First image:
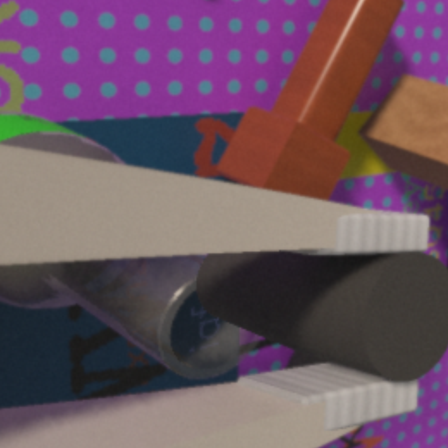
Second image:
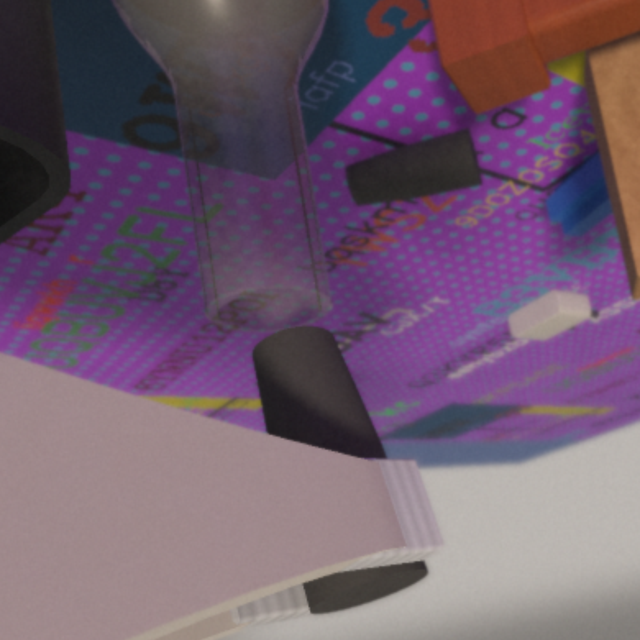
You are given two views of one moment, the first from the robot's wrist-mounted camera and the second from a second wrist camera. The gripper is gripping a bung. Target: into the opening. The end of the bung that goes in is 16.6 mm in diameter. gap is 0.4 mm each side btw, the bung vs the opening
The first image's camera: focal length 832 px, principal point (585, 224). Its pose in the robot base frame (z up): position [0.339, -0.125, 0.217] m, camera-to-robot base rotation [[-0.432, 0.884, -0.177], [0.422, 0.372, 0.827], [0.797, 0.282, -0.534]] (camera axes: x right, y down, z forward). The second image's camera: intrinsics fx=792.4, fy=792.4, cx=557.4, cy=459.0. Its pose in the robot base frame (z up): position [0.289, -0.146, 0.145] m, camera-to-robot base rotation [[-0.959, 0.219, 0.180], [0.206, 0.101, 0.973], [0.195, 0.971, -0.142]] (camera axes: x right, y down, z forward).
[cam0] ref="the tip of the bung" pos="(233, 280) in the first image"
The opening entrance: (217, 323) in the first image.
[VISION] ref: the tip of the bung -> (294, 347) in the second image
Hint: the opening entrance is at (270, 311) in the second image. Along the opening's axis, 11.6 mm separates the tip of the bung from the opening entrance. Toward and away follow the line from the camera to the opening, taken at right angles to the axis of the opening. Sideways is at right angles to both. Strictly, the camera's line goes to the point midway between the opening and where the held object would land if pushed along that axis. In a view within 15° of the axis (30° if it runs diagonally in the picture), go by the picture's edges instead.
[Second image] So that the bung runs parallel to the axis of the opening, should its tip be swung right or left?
Right
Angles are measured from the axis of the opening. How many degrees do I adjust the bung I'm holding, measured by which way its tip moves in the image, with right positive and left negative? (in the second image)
7°
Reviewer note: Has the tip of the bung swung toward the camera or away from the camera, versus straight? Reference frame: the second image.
The tip has swung 9° away from the camera.
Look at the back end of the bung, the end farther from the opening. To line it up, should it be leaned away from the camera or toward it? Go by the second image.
Away
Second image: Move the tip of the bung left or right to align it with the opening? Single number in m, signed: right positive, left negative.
-0.0028
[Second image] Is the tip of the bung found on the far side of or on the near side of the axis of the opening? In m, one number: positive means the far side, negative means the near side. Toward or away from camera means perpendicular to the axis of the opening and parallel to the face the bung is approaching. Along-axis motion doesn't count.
-0.0138
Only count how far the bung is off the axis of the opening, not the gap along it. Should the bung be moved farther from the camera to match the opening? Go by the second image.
Yes
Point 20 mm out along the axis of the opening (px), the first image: (284, 365)
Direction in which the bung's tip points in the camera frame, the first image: [-0.83, -0.08, 0.55]
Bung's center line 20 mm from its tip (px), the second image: (329, 461)
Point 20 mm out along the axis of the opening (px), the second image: (287, 421)
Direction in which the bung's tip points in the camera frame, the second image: [-0.35, -0.90, 0.25]
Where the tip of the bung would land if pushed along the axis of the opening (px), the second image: (283, 278)
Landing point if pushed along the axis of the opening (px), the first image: (194, 258)
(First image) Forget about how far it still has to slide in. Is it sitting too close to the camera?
Yes
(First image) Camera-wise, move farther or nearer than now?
Farther
